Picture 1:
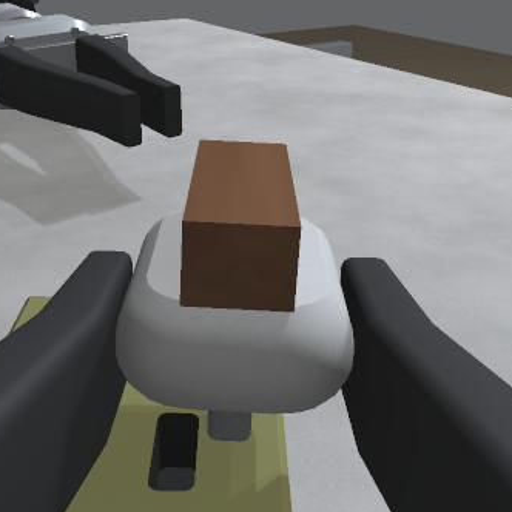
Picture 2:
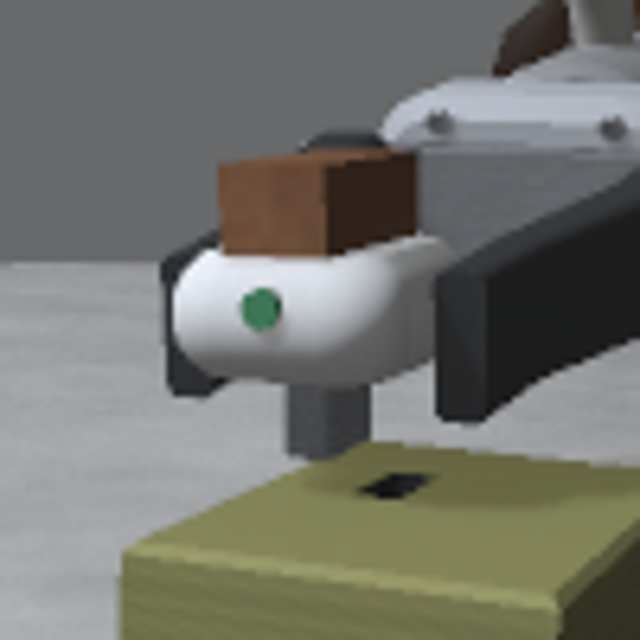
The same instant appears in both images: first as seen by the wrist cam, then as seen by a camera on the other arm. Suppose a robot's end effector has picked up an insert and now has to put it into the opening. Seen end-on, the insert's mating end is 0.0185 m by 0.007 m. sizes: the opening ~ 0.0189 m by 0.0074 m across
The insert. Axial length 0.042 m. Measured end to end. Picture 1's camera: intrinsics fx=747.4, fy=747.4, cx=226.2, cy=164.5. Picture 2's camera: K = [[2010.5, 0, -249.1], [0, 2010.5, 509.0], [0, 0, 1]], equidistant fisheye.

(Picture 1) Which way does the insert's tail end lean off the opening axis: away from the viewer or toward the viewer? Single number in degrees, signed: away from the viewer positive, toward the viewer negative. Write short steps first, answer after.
If it were straight, the insert would be seen about 53° from end-on
It's seen about 54° from end-on
Its tail end leans 54 - 53 = 1° away from the viewer, so its tip points toward the viewer
=> 1
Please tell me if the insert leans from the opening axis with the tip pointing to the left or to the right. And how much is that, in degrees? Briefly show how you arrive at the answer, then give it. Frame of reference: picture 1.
Tip at [229, 407]
30 mm back along its center line: [238, 245]
If it were straight, that would be at [233, 247]
The difference has a component of 5.2 px to the right
At about 6.35 px/mm, that's 5.2 / 6.35 = 0.8 mm
Its tail end leans asin(0.8 / 30) = 2° that way, so its tip points to the left
=> 2° left
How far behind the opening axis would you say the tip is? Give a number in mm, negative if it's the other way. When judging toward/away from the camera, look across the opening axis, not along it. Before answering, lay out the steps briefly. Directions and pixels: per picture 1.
Picture 1: tip at [229, 407], opening at [174, 449]
Picture 2: tip at [328, 447], opening at [396, 485]
Let g be the gap along the axis, d the offset away from picture 1's camera, and s the offset to the right in picture 1
s ≈ 9.2 mm
In picture 1 it looks 6.4 mm out along the axis: 0.76 g + 0.64 d - 0.03 s = 6.4
In picture 2 it looks 5.0 mm out along the axis: 0.98 g - 0.19 d + 0.06 s = 5.0
Solving: g = 5.3 mm, d = 4.1 mm
=> 4.1
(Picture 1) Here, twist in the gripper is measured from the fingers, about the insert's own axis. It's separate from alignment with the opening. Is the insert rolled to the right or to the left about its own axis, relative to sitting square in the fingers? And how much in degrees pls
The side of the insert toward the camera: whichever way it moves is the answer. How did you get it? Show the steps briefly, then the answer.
Across its tip, its midline runs from [210, 406] to [249, 408]
Square in the fingers, that would run from [210, 406] to [249, 408]
So it's rolled about 0°
=> 0°
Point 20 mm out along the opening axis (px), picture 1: [174, 345]
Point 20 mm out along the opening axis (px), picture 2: [400, 347]
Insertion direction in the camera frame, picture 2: [0.03, 0.98, 0.21]
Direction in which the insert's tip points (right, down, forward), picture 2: [0.06, 0.97, 0.21]
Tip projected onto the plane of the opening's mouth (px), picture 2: [327, 484]
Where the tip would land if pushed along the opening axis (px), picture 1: [229, 432]
